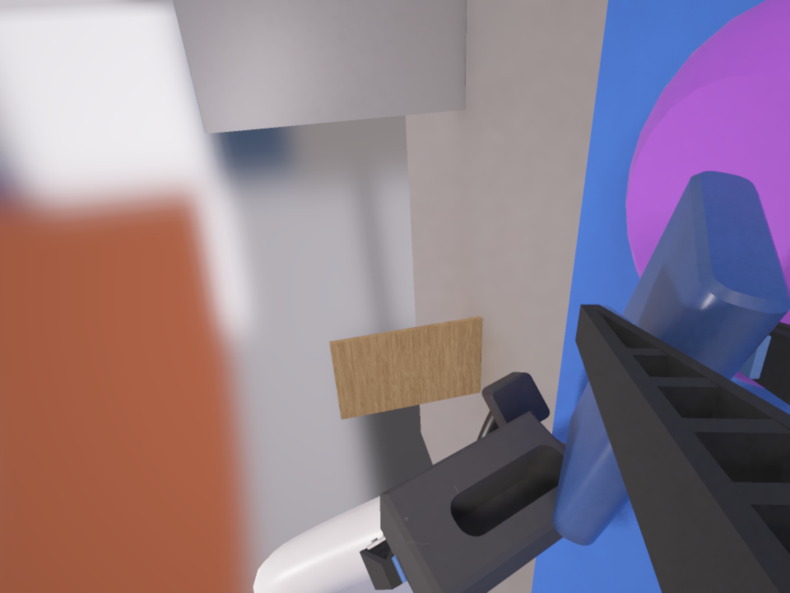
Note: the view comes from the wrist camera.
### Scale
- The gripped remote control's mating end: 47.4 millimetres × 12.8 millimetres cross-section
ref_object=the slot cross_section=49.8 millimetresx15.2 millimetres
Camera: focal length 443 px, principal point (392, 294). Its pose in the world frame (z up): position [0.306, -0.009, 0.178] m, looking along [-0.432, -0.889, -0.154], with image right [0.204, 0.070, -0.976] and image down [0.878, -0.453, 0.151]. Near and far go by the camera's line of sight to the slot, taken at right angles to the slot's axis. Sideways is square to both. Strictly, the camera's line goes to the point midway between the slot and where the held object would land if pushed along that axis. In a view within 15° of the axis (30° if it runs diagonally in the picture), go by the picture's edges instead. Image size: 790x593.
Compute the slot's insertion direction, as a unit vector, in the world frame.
[0.37, -0.93, 0.03]
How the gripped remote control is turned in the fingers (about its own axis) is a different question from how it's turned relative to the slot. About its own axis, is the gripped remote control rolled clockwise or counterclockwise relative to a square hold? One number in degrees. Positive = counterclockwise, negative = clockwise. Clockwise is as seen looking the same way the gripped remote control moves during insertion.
-25
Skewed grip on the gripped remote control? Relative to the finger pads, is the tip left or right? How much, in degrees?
0°
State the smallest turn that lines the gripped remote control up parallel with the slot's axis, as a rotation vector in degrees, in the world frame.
[0, 0, 0]
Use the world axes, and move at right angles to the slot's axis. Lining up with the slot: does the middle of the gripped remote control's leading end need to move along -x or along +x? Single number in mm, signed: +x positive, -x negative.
-7.1
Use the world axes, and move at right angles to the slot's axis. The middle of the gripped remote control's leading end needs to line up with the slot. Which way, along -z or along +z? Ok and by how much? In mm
+z, 16.9 mm
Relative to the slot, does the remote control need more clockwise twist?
Yes.
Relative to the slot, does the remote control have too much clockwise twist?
No.
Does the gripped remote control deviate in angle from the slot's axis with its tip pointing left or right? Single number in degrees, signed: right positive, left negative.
0
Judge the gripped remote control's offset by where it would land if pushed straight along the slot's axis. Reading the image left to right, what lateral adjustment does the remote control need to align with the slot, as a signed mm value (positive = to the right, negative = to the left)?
-16.6 mm
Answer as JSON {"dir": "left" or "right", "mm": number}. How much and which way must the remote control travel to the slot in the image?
{"dir": "left", "mm": 16.6}
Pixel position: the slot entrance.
(512, 487)
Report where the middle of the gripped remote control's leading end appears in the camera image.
(581, 472)
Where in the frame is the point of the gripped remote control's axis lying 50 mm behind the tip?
(641, 375)
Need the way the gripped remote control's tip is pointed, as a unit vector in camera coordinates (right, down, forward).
[-0.01, 0.75, 0.66]
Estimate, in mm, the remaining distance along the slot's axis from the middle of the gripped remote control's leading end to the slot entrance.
18.7 mm
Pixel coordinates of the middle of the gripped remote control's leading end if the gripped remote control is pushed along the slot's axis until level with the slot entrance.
(565, 497)
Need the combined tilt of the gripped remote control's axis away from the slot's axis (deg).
0°
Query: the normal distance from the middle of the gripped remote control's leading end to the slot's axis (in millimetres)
18.5 mm
